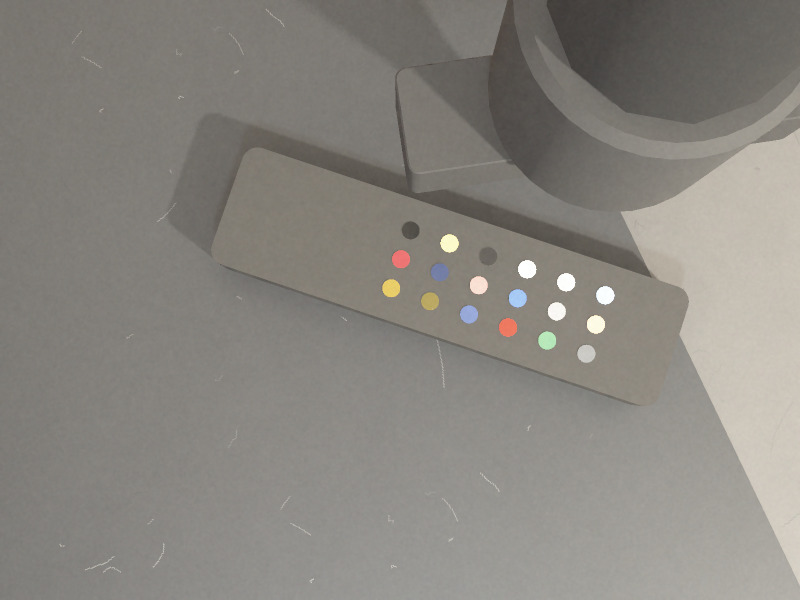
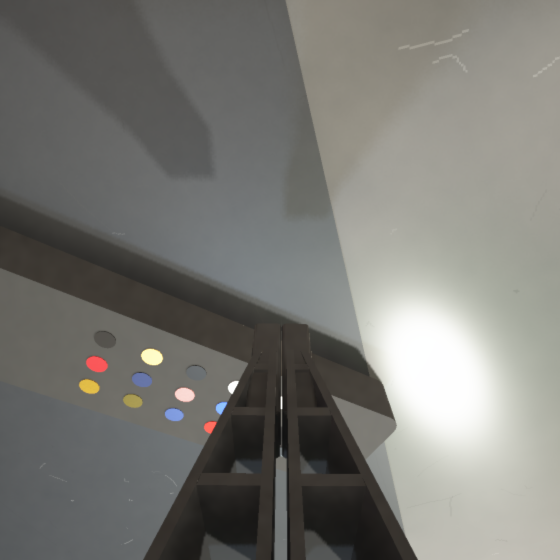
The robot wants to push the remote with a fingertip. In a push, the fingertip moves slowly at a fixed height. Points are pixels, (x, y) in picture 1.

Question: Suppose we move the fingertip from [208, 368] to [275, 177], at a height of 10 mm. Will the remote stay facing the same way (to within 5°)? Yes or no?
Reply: No
